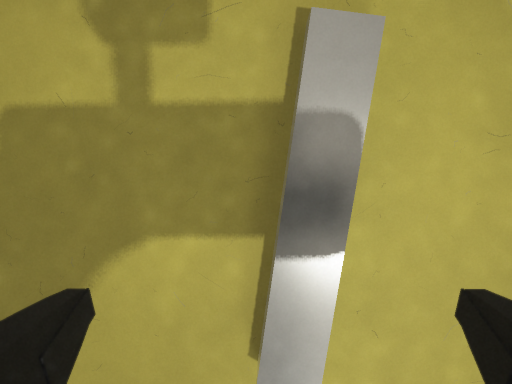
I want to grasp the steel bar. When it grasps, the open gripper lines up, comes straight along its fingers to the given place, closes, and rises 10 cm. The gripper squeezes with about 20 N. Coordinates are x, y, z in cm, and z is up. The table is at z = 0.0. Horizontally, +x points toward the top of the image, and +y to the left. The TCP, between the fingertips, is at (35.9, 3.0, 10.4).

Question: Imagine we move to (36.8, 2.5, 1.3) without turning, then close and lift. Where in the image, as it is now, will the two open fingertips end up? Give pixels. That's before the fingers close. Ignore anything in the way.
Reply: (186, 205) and (378, 204)

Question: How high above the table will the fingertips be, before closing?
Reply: 1.3 cm

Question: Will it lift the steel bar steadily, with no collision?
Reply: Yes.

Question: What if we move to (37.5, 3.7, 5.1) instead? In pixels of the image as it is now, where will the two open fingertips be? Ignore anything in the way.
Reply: (135, 205) and (375, 204)

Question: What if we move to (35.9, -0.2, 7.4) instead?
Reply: (226, 263) and (510, 263)

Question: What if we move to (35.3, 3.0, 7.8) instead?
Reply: (130, 284) and (417, 285)
